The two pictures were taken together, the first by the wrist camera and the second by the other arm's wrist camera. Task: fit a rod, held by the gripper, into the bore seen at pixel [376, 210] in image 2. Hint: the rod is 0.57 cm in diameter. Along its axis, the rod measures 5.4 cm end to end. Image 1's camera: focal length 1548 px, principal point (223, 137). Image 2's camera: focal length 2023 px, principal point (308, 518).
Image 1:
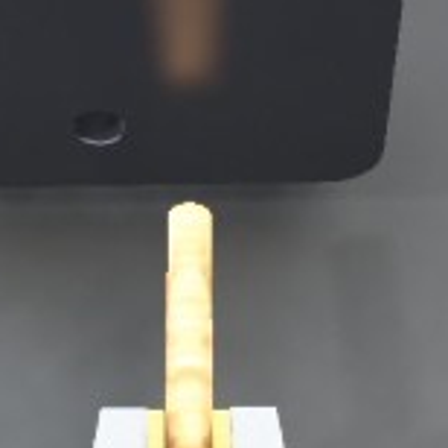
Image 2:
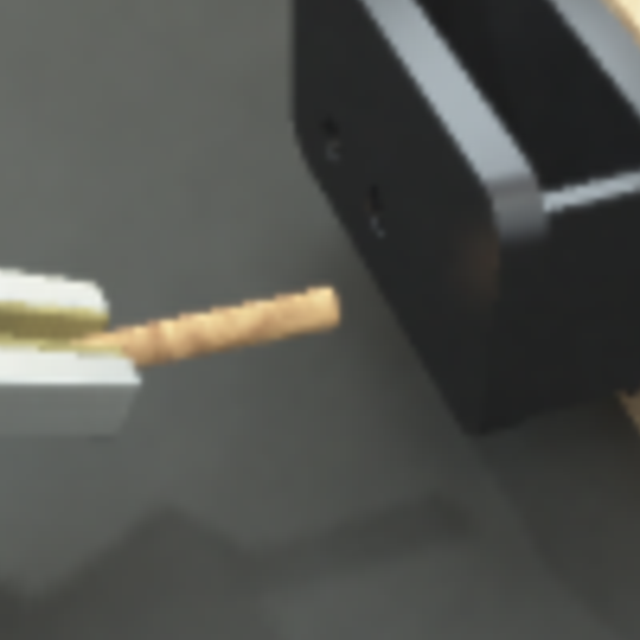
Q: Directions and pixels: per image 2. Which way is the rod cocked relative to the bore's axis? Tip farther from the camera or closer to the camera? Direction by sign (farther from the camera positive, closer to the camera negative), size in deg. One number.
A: 1.3
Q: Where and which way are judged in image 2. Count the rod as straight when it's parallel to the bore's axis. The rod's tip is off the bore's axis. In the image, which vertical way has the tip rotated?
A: Down
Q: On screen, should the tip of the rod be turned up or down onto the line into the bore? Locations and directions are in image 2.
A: up
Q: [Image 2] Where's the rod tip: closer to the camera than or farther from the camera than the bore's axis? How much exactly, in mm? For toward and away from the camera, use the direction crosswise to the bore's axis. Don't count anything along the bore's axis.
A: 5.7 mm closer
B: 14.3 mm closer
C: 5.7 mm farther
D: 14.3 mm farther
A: A
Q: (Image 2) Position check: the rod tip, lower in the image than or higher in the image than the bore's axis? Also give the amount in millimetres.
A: lower, 12.1 mm
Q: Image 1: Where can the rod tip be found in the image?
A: (189, 216)
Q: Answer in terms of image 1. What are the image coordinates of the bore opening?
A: (98, 127)
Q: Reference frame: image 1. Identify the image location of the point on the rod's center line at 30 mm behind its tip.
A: (189, 410)
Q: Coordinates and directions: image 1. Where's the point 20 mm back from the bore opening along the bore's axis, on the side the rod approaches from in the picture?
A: (93, 248)
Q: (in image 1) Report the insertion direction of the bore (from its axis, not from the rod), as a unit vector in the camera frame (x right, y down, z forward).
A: [-0.02, -0.78, 0.62]
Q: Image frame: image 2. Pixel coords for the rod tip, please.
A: (331, 308)
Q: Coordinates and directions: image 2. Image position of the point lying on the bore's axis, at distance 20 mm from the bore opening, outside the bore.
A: (247, 240)
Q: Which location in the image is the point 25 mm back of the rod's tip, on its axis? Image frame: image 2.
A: (164, 342)
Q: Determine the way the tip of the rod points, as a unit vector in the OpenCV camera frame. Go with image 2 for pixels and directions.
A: [0.94, -0.22, 0.26]
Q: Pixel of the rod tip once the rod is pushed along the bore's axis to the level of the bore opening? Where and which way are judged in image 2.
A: (406, 290)
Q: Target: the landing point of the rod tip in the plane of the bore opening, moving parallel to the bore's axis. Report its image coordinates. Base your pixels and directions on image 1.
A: (189, 149)
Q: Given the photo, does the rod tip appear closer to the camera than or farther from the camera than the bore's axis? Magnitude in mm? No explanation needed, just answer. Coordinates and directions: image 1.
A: farther, 4.4 mm
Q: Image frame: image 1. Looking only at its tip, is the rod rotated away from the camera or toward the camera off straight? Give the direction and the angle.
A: Away from the camera, 2.2°
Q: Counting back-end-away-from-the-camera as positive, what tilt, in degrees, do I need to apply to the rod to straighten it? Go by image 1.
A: 2.2 degrees
